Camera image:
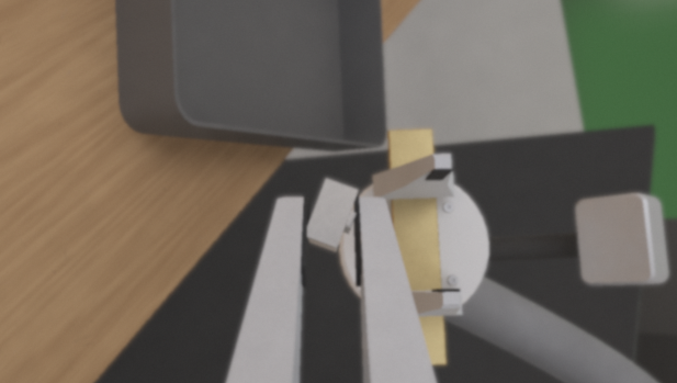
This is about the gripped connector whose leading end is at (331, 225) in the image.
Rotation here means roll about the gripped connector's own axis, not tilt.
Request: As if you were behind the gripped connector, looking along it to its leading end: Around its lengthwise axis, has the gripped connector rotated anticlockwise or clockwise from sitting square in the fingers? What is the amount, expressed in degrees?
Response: Clockwise, 20°
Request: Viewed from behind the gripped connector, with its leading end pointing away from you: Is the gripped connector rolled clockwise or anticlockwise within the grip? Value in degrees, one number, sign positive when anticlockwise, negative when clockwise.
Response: -20
